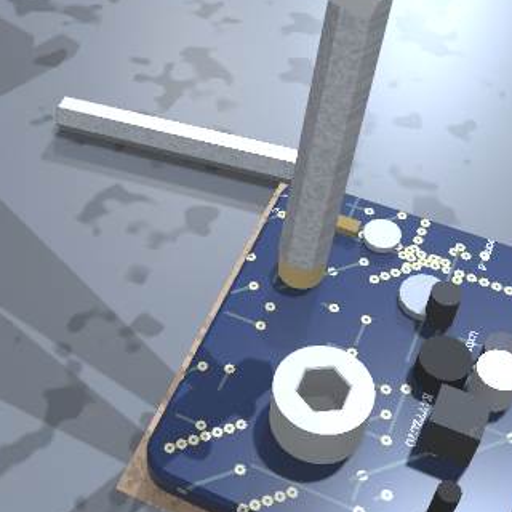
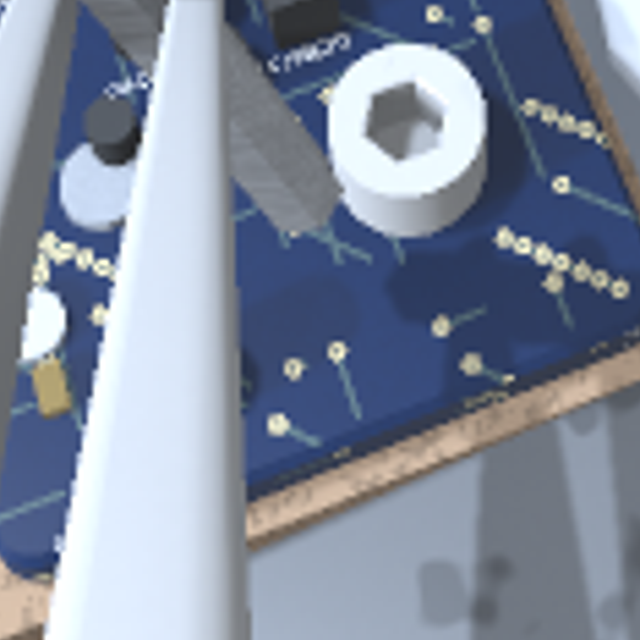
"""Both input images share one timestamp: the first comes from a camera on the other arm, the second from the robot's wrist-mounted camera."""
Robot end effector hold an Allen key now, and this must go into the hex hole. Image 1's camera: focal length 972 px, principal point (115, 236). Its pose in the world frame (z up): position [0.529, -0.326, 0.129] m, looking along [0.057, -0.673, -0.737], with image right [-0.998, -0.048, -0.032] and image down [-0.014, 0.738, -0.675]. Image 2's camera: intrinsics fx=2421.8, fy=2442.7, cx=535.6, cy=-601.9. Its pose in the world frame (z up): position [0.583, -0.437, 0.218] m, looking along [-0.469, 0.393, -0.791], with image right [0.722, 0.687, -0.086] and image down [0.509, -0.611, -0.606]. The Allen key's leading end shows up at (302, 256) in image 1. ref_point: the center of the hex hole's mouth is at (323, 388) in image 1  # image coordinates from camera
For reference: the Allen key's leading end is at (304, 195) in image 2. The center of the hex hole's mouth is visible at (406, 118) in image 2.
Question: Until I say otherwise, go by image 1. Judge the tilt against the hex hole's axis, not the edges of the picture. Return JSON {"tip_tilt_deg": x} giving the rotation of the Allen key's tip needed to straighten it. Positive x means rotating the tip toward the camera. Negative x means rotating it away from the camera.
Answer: {"tip_tilt_deg": -11}
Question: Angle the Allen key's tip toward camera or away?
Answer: away
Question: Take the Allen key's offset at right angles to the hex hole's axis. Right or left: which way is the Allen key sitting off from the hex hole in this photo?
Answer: left
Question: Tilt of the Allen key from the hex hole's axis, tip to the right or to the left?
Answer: left
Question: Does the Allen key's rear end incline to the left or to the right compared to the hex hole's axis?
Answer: right
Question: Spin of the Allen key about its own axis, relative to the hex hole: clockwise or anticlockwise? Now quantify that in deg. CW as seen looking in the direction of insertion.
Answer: 21 degrees clockwise
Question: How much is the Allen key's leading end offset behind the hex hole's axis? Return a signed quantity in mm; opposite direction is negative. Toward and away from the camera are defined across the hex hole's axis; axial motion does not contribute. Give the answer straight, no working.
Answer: 12.4
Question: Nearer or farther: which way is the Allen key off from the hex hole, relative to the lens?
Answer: Farther
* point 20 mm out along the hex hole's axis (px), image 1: (339, 307)
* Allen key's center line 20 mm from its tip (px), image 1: (329, 136)
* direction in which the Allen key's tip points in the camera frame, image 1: [-0.03, 0.73, 0.68]
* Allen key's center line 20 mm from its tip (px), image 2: (232, 105)
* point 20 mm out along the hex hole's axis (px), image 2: (395, 15)
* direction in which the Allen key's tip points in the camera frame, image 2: [0.19, 0.58, 0.79]
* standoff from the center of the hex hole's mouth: 12.4 mm
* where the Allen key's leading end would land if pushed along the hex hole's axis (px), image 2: (315, 252)
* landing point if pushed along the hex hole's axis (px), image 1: (295, 307)
